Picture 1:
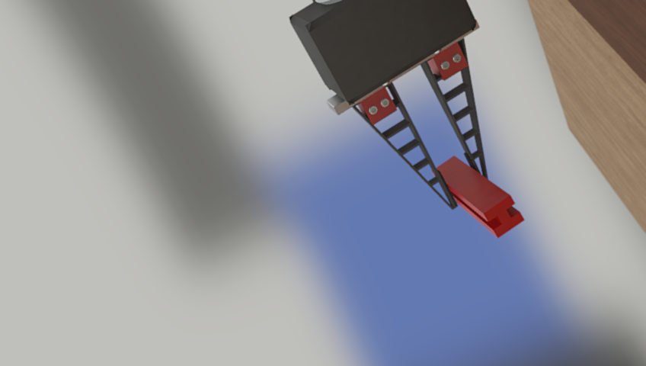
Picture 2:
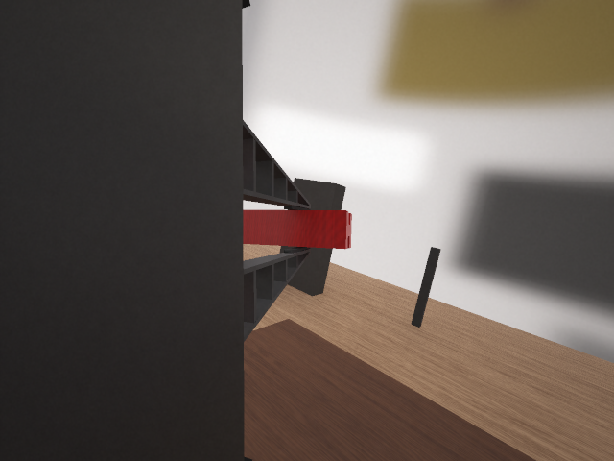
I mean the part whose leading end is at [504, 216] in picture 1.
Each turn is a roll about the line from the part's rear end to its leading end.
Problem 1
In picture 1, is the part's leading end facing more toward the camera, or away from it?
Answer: toward
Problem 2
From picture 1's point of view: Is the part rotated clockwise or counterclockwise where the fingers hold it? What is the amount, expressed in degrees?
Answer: 3° counterclockwise
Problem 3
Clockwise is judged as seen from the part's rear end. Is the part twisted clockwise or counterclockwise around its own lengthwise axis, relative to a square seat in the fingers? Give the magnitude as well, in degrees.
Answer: 3° clockwise
